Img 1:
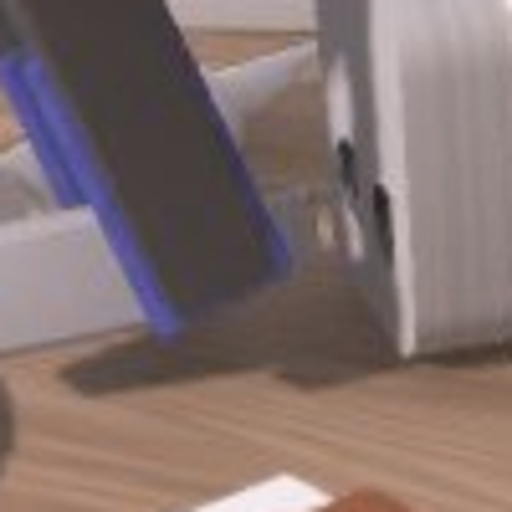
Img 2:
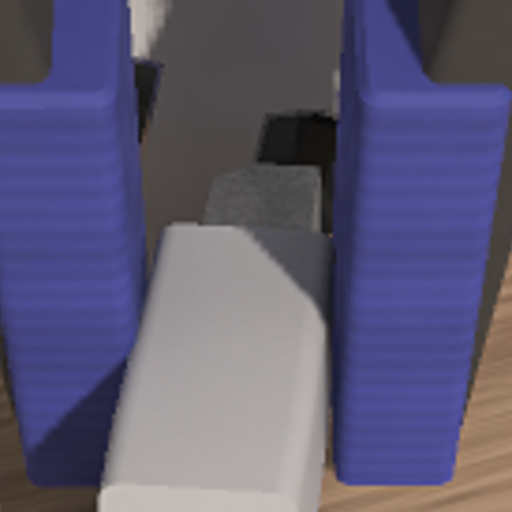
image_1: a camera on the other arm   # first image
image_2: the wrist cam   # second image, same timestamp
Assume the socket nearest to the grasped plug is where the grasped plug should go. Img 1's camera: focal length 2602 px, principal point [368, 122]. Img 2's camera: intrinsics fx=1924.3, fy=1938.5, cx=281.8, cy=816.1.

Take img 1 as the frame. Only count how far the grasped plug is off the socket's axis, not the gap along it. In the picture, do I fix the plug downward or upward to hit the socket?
Fix it downward in the picture.
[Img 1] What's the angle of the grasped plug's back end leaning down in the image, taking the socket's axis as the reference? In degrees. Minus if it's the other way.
+3
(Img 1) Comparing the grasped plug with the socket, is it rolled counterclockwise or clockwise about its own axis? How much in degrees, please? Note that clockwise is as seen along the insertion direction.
Counterclockwise, 14°
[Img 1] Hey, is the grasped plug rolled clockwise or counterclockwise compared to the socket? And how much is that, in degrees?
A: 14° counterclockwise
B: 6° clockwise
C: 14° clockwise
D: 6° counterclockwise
A
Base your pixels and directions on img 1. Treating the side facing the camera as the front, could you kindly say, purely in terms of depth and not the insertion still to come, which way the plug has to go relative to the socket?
Toward the front
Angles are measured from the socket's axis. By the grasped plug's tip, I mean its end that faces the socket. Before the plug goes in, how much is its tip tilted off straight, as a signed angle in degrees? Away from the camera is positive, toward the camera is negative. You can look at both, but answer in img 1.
-2°
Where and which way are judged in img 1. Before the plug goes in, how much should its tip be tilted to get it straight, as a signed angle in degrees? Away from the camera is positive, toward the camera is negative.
+2°
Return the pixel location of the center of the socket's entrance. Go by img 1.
[384, 221]
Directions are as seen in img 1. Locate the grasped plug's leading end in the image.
[311, 224]
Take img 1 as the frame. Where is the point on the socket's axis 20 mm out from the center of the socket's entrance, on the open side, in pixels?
[207, 247]
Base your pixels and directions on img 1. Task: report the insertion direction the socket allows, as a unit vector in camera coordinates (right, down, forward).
[0.97, -0.14, 0.22]
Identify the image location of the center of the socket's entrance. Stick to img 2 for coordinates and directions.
[312, 172]
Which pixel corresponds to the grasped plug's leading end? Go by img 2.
[266, 215]
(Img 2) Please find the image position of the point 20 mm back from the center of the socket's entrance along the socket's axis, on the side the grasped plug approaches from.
[297, 316]
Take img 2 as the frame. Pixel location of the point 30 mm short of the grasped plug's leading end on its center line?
[217, 491]
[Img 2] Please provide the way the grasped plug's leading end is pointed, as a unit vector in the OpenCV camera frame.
[0.09, -0.74, 0.66]
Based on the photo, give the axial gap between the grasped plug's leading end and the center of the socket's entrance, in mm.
7.7 mm
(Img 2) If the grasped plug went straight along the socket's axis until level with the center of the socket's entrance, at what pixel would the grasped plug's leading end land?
[273, 164]
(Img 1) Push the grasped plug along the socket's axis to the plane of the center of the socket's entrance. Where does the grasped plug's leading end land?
[377, 214]
